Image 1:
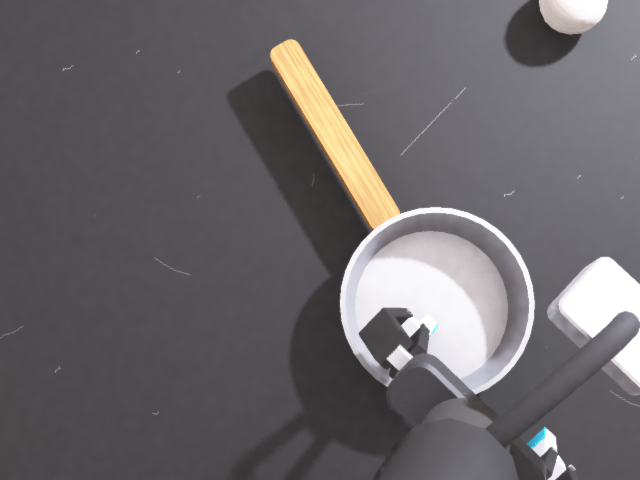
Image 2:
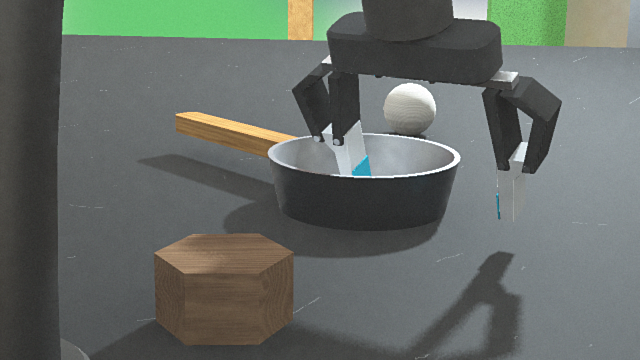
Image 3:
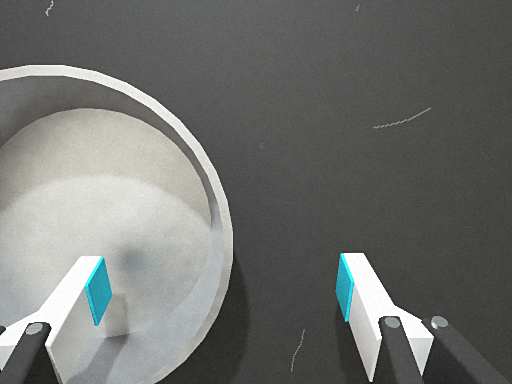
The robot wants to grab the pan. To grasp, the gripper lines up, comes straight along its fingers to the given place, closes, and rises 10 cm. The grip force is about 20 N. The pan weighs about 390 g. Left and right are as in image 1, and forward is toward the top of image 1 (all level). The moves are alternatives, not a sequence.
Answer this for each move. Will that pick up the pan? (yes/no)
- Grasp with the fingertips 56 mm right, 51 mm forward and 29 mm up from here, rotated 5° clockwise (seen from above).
no
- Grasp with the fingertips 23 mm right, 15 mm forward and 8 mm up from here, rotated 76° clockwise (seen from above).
no
